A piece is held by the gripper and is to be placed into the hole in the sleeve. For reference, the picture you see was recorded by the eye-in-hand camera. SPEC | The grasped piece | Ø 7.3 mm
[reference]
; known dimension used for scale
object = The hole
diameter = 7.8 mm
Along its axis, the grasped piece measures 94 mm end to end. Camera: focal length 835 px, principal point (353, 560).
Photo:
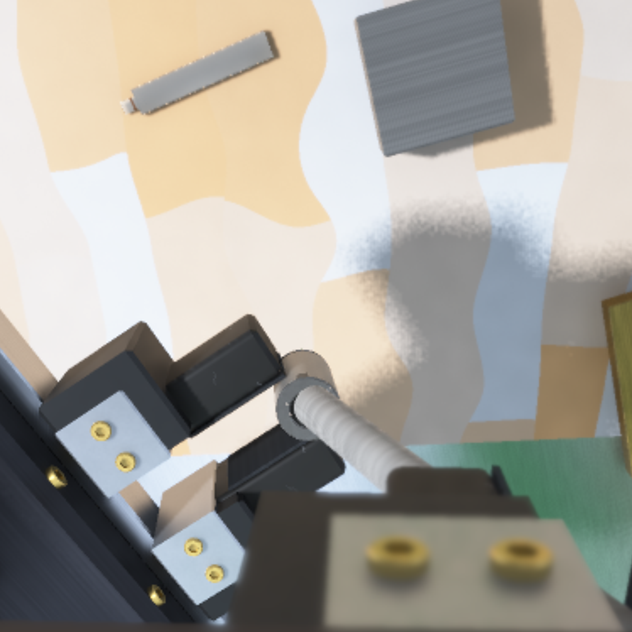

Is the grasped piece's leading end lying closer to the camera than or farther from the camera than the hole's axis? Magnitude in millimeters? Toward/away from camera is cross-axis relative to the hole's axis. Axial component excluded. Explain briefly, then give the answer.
Leading end at (313, 405), hole at (308, 410)
Gap along the axis ≈ 25.9 mm
Pushed straight in, it lands at (305, 369)
Its miss has a component of 40.4 px closer to the camera
Scale that way ≈ 4.74 px/mm
Offset = 40.4 / 4.74 = 8.5 mm
So: Closer, 8.5 mm
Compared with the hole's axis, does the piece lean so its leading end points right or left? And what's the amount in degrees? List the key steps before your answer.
Leading end at (313, 405)
30 mm back along its center line: (385, 462)
If it were straight, that would be at (326, 464)
The difference has a component of 58.6 px right
At about 6.78 px/mm, that's 58.6 / 6.78 = 8.6 mm
Its back end leans asin(8.6 / 30) = 17° that way, so its leading end points left
So: Left, 17°
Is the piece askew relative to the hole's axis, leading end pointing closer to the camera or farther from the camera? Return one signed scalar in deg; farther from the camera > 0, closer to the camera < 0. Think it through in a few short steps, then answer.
Leading end at (313, 405)
30 mm back along its center line: (385, 462)
If it were straight, that would be at (326, 464)
The difference has a component of 13.8 px farther from the camera
At about 6.37 px/mm, that's 13.8 / 6.37 = 2.2 mm
Its back end leans asin(2.2 / 30) = 4° that way, so its leading end points closer to the camera
So: -4
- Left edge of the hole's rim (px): (290, 413)
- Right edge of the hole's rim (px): (326, 406)
